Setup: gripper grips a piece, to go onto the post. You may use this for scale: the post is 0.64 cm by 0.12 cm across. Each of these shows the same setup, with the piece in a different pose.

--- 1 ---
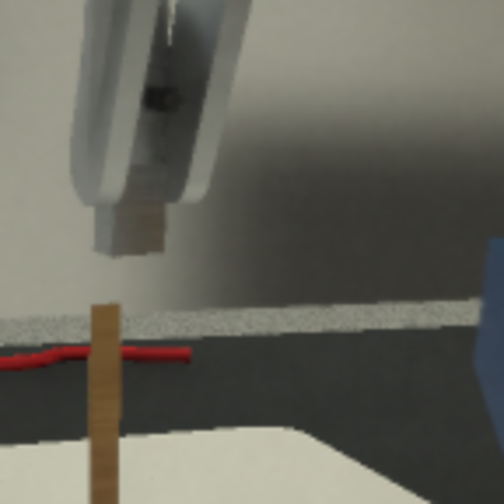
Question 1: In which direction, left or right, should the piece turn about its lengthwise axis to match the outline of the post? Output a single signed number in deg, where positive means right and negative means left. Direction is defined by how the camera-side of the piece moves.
-10

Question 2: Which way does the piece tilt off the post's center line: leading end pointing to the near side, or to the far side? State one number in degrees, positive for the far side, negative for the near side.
+2

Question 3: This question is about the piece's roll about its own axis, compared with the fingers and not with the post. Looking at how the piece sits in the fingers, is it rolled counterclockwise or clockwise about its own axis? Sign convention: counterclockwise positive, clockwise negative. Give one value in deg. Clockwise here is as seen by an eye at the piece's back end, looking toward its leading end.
+10

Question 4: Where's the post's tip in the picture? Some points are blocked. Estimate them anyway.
(106, 304)

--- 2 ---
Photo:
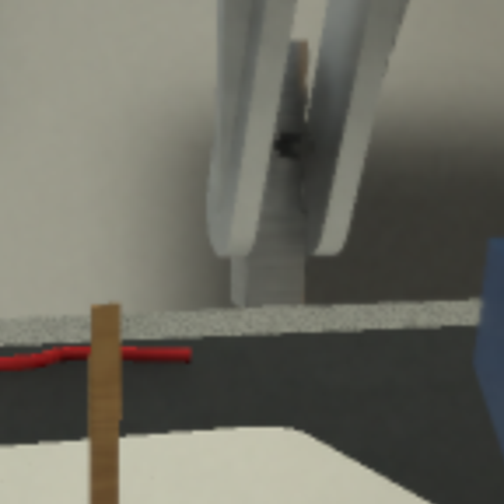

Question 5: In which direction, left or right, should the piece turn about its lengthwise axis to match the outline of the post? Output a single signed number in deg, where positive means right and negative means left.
+3

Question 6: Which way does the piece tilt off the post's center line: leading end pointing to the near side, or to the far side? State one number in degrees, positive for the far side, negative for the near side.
0

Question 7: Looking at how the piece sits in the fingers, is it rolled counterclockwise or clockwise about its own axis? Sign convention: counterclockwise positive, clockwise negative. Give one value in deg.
+8

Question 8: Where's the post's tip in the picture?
(106, 304)

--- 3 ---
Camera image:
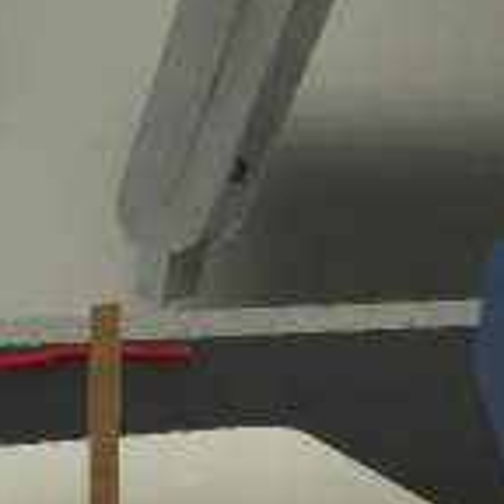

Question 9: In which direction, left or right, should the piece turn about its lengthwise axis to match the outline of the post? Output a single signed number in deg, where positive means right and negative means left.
-25

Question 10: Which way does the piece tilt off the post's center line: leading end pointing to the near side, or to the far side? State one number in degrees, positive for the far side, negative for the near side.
+13

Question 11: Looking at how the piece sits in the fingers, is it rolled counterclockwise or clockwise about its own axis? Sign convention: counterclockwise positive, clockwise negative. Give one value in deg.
-21

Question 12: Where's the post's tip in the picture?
(106, 304)

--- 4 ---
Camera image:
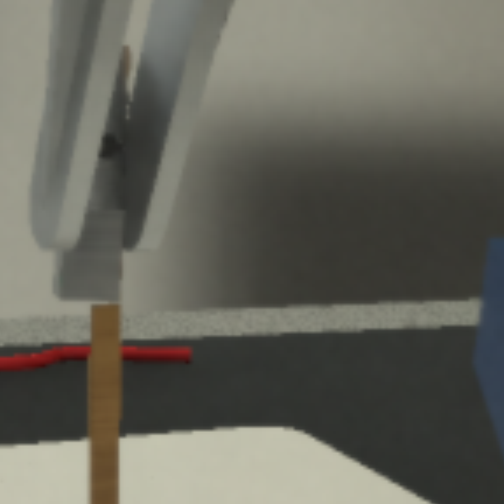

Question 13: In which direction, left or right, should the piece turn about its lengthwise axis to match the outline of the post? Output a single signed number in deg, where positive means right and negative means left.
+8

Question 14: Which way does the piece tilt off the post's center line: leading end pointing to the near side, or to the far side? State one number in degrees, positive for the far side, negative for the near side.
-1

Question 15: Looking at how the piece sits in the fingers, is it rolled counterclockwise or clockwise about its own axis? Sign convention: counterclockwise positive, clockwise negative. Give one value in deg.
-8

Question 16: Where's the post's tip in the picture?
(106, 304)

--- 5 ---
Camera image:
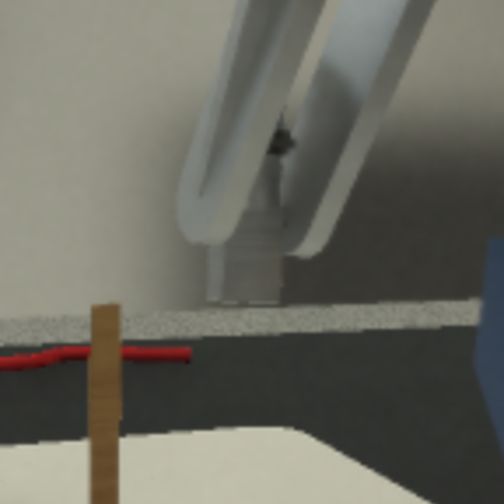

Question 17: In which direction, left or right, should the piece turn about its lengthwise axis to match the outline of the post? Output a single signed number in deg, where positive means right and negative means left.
0

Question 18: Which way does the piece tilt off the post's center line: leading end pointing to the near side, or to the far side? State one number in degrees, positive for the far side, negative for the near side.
0

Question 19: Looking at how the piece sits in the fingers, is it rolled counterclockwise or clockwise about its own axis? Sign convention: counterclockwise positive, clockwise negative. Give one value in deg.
0

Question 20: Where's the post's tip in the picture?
(106, 304)

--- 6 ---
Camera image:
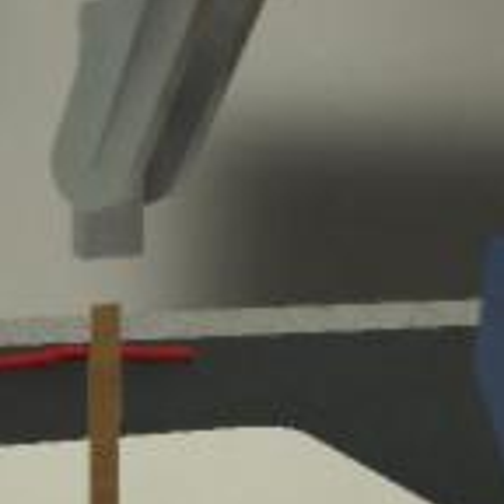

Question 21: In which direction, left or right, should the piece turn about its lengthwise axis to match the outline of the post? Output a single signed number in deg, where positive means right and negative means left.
0

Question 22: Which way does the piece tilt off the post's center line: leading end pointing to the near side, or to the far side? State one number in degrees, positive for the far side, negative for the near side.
0

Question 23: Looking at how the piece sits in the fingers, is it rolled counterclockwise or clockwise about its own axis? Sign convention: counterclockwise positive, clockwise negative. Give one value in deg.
-32

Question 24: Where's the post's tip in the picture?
(106, 304)

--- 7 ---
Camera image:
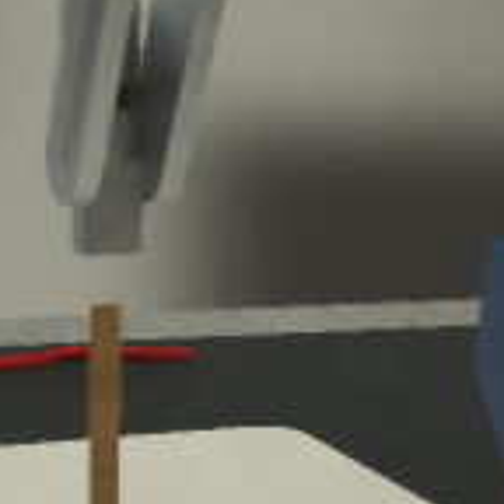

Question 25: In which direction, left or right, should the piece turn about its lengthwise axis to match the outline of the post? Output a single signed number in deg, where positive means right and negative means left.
0

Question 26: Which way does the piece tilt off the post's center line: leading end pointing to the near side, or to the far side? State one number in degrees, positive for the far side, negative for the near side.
0

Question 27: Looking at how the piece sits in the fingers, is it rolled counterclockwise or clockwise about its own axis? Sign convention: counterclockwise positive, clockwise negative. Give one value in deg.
0

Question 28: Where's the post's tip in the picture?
(106, 304)

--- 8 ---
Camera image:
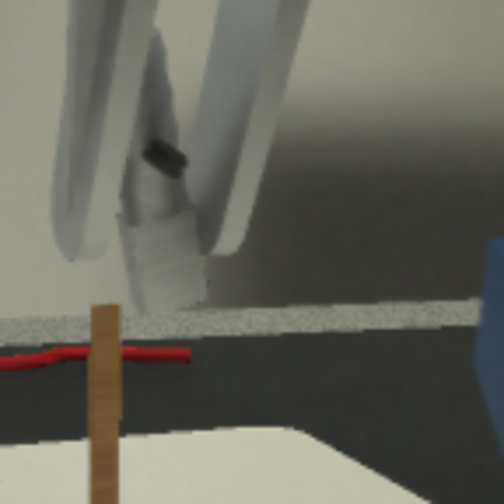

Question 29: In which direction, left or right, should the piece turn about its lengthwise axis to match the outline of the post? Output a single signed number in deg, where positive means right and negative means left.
+1

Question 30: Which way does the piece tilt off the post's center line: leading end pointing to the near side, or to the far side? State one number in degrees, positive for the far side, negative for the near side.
+17

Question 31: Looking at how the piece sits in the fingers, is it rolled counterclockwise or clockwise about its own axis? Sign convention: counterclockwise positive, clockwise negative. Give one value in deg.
+2

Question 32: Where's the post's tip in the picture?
(106, 304)
